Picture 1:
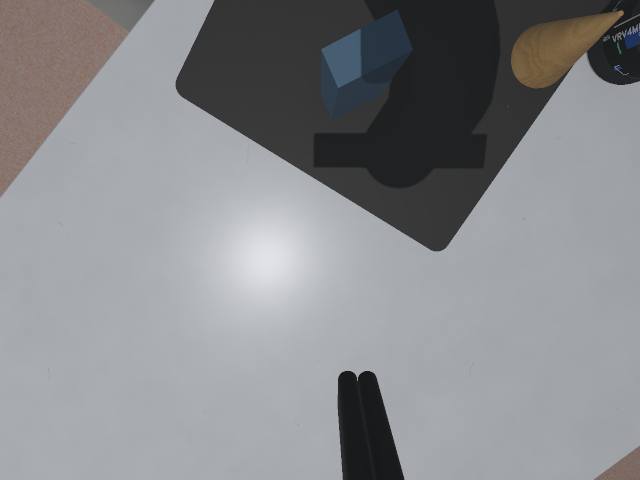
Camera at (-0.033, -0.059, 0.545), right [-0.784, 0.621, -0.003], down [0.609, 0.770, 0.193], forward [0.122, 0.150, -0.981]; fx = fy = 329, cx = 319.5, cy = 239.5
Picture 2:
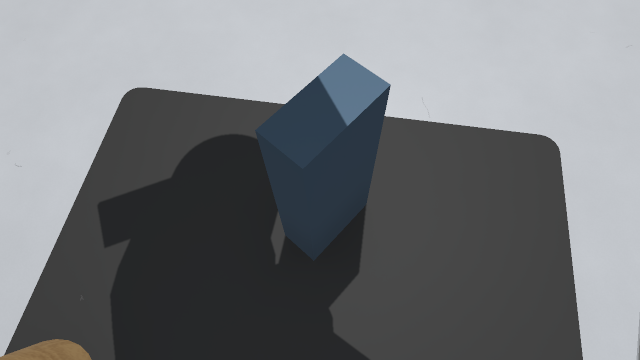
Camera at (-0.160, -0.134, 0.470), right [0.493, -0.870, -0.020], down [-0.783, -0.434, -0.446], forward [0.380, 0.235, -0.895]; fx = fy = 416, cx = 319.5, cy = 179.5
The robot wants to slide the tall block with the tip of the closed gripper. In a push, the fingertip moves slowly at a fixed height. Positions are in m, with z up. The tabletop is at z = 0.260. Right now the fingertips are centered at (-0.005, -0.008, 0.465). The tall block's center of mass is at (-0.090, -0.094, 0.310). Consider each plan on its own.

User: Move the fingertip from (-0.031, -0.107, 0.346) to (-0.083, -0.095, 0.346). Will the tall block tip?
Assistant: Yes

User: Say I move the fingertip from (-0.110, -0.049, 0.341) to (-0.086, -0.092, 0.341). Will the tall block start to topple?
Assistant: Yes.

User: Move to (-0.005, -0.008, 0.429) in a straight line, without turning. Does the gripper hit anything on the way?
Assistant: No.
